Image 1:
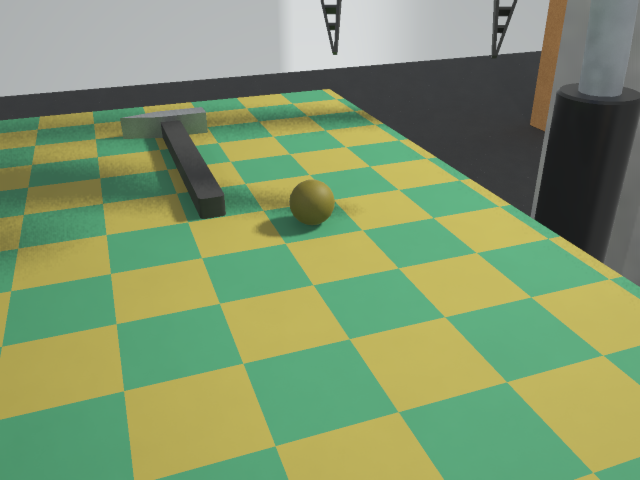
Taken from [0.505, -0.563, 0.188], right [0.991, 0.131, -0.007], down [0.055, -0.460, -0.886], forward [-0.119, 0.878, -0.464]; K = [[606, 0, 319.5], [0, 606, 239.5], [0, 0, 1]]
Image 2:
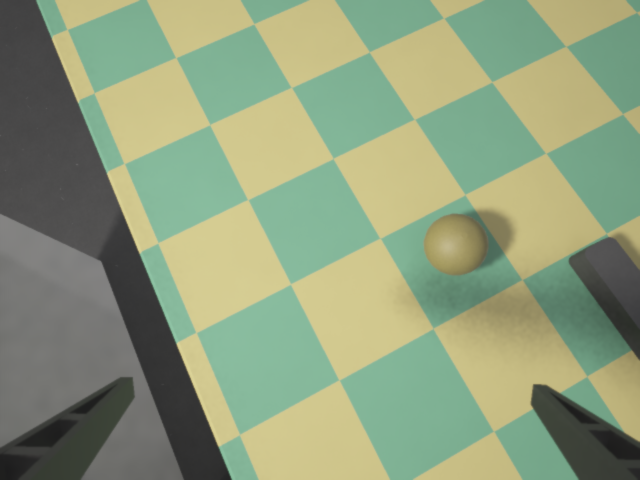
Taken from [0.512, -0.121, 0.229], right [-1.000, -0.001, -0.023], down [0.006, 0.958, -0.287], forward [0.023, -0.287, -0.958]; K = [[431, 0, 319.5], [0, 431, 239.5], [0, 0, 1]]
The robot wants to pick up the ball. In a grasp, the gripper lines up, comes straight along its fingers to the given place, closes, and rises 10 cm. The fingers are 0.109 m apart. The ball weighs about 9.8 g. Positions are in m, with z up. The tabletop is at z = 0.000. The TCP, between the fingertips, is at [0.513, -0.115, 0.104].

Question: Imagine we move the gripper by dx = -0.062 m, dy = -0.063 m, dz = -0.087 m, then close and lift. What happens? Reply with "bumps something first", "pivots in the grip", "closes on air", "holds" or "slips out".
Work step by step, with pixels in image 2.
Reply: Open fingertips: [344, 250] and [561, 252]
Their height above the table: 0.017 m
Way in: clear.
The fingers overlap it by 0.013 m from their tips.
Width at the pads: 0.030 m
Once gripped, the pads press on it about 15° from head-on.
Weight: about 9.8 g
Center of mass: [455, 244]
The pads can hold that.
Answer: holds

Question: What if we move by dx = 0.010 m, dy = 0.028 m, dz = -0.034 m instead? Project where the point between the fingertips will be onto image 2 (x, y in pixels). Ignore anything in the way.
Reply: [301, 476]
